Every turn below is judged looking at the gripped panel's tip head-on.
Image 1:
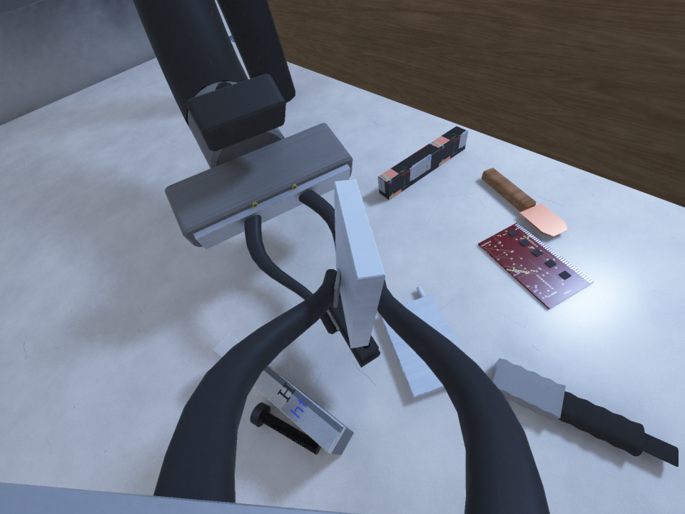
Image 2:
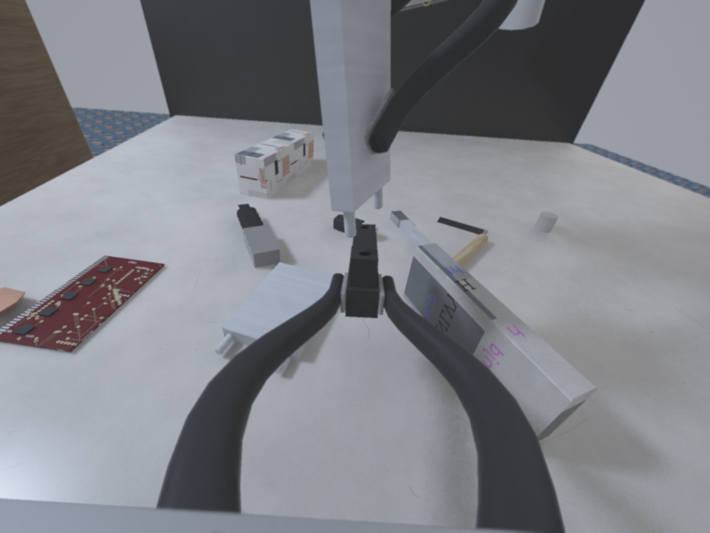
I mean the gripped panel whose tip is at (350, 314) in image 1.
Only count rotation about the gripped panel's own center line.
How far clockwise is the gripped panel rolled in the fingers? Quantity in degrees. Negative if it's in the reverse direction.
14
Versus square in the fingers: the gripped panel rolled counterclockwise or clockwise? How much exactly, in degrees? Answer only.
clockwise, 14°
